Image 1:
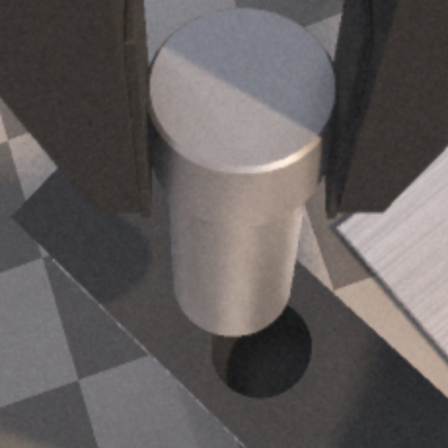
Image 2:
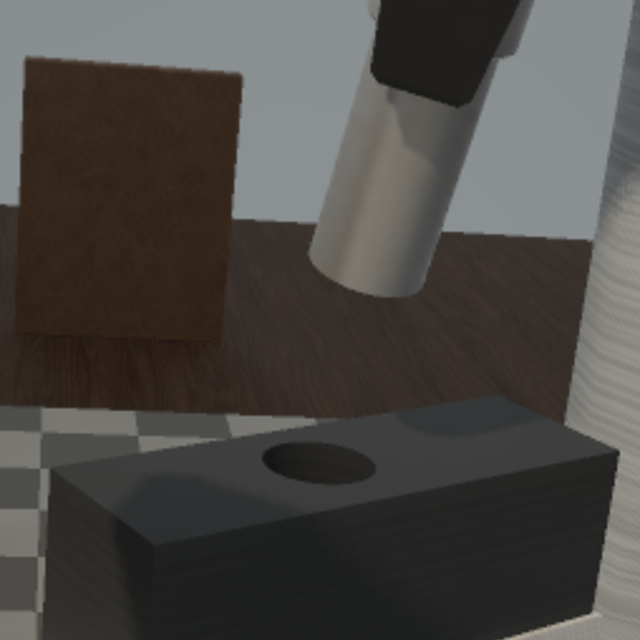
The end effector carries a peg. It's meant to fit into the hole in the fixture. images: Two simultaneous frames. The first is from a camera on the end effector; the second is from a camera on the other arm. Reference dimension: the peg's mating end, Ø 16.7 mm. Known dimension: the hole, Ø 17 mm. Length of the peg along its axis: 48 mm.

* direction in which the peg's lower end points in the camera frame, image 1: [0.00, 0.33, 0.94]
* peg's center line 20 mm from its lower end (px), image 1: x=235, y=214
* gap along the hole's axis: 30 mm
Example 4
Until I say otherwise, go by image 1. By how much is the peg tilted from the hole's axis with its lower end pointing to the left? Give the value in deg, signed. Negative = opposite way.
10
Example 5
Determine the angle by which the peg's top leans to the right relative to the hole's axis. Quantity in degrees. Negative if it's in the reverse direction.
10
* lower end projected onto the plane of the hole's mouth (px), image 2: x=343, y=466
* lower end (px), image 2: x=366, y=267
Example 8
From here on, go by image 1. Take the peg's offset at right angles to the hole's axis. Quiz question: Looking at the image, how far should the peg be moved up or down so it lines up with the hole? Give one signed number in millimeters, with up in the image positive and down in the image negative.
-4 mm
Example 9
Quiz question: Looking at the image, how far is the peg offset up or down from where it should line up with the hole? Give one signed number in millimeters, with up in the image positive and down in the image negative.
+4 mm
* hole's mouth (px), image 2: x=319, y=462
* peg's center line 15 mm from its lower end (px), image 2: x=396, y=171
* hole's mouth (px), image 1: x=260, y=348
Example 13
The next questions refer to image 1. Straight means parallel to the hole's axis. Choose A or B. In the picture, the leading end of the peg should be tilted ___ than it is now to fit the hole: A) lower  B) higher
B
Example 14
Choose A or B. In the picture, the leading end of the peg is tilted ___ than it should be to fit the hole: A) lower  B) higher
A
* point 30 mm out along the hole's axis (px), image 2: x=340, y=265
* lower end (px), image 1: x=232, y=282
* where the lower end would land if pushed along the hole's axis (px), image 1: x=261, y=326
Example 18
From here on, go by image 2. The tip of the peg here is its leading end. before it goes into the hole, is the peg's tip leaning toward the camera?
no
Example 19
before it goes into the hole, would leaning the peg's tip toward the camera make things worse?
no
